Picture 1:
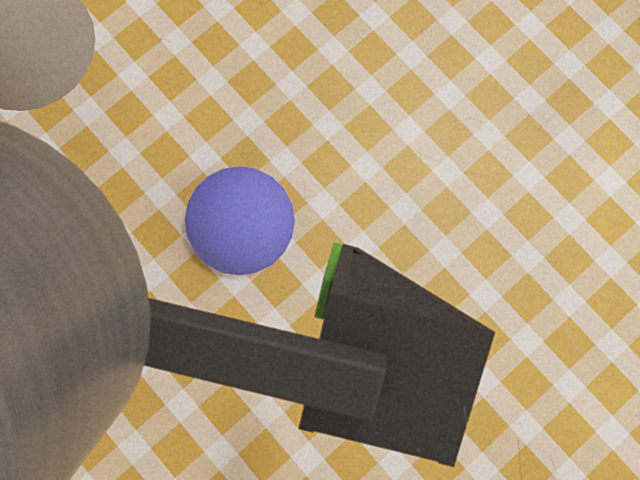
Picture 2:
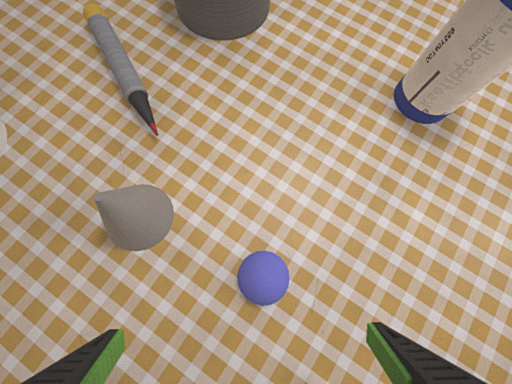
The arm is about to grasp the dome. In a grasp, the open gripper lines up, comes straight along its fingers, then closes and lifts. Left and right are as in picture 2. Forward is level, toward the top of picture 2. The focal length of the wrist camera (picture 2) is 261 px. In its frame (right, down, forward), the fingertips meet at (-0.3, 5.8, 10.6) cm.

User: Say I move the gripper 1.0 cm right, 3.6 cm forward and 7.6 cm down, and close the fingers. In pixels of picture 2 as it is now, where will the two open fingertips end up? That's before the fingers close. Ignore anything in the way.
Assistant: (193, 255) and (328, 252)

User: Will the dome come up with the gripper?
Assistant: No.

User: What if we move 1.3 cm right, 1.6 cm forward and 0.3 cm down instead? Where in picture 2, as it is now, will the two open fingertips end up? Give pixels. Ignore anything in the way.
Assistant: (163, 295) and (387, 290)

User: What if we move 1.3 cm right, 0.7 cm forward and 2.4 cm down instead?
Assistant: (176, 309) and (369, 304)

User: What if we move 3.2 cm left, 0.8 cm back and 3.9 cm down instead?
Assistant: (94, 336) and (277, 331)
